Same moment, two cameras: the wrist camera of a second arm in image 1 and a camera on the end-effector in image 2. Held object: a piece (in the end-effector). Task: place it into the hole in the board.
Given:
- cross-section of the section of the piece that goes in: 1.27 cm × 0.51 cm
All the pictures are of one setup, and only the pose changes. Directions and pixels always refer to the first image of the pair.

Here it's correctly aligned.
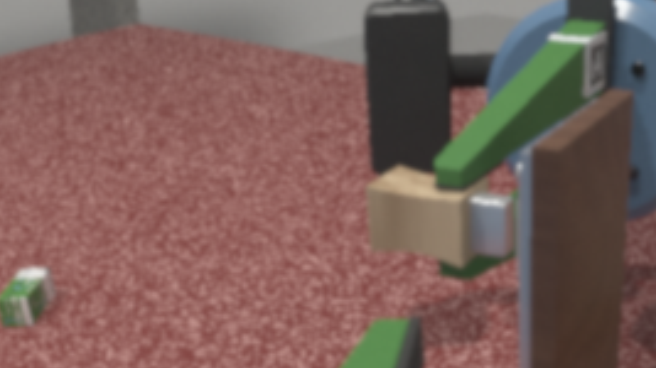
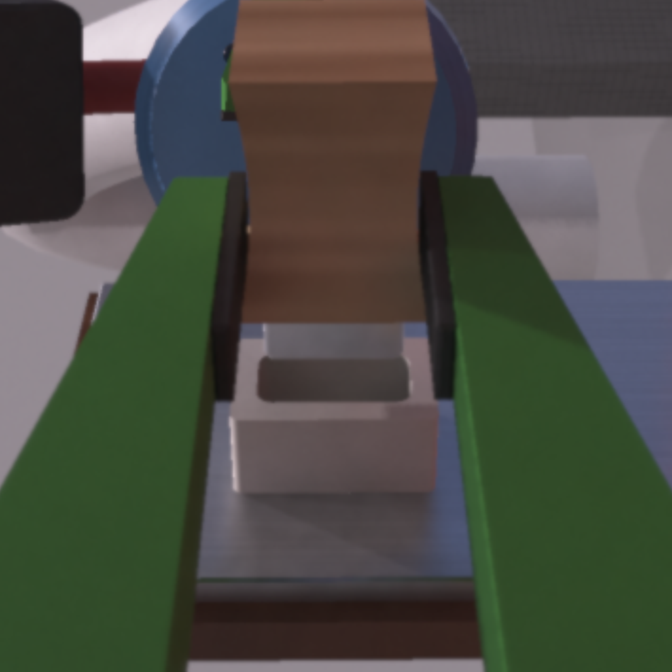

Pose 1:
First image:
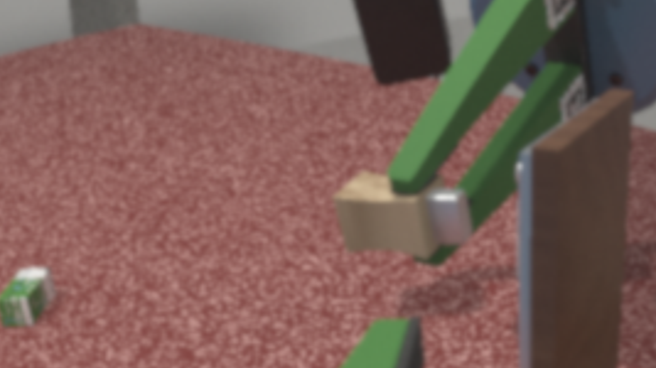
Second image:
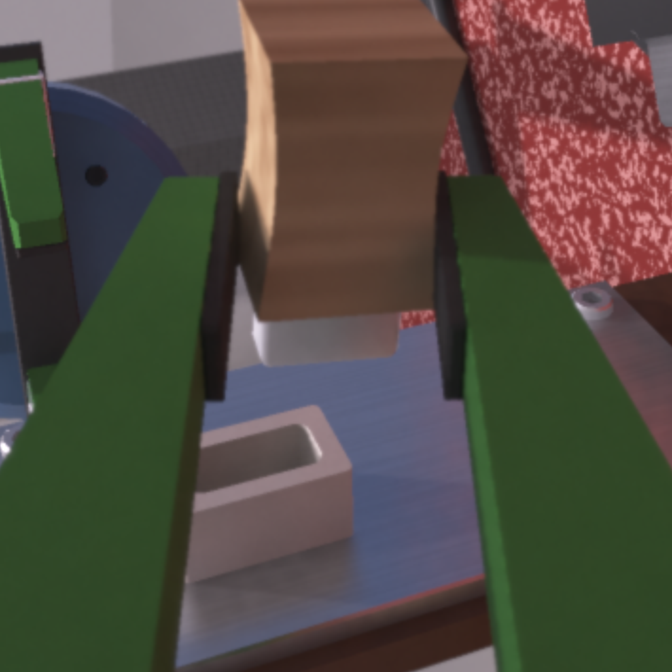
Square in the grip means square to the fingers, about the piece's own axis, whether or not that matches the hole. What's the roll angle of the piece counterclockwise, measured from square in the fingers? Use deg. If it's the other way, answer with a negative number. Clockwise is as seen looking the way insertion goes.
+13
